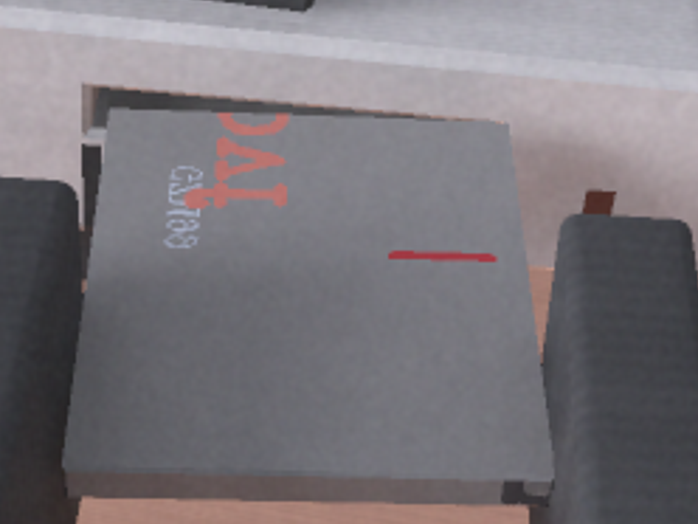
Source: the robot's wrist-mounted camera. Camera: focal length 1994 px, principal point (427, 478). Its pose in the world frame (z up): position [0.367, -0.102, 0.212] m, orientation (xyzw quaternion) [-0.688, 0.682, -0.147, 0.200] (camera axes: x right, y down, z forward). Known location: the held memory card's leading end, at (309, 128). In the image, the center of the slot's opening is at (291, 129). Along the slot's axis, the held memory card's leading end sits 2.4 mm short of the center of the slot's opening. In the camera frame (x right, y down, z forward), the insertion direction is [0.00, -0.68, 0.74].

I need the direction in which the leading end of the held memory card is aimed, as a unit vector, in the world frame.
[0.94, 0.09, -0.32]
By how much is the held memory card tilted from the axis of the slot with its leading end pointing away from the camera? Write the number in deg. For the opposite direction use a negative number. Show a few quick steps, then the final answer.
If it were straight, the held memory card would be seen about 33° from end-on
It's seen about 33° from end-on
Its tail end leans 33 - 33 = 0°
So: 0
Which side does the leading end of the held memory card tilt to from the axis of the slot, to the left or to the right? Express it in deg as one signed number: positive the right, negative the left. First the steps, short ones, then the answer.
Leading end at (309, 128)
30 mm back along its center line: (310, 461)
If it were straight, that would be at (284, 459)
The difference has a component of 25.9 px to the right
At about 20.2 px/mm, that's 25.9 / 20.2 = 1.3 mm
Its tail end leans asin(1.3 / 30) = 2° that way, so its leading end points to the left
So: -2
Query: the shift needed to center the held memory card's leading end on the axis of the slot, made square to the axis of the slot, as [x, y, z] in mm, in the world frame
[-0.6, 1.4, -1.4]
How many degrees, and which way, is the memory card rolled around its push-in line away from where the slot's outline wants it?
2° counterclockwise.
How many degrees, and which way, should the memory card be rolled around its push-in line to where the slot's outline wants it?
2° clockwise.
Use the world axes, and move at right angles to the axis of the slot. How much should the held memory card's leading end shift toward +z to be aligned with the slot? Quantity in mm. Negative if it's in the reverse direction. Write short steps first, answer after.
Move to the right ≈ -1.1 mm, along [-0.01, -0.98, -0.18]
Move further from the camera ≈ 1.8 mm, along [-0.33, 0.17, -0.93]
z: -1.1 × -0.18 + 1.8 × -0.93 = -1.5 mm
So: -1.5
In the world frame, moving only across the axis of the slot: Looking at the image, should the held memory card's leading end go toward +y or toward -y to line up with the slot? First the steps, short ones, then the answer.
Move to the right ≈ -1.1 mm, along [-0.01, -0.98, -0.18]
Move further from the camera ≈ 1.8 mm, along [-0.33, 0.17, -0.93]
y: -1.1 × -0.98 + 1.8 × 0.17 = 1.4 mm
So: +y
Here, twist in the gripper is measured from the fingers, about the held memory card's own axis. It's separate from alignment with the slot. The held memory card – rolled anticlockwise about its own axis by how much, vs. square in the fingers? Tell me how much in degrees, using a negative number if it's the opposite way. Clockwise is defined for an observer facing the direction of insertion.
0
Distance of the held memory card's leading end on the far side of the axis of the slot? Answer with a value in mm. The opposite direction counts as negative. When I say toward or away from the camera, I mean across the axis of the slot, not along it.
-1.8
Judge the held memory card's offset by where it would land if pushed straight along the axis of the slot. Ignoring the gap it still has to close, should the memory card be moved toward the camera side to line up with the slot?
No
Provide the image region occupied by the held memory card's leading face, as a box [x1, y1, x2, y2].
[109, 106, 508, 149]
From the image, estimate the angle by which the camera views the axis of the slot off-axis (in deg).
33°
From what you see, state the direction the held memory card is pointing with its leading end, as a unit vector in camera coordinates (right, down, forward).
[-0.04, -0.68, 0.73]
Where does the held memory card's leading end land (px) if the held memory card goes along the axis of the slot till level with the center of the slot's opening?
(311, 107)
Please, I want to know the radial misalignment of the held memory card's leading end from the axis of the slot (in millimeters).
2.1 mm
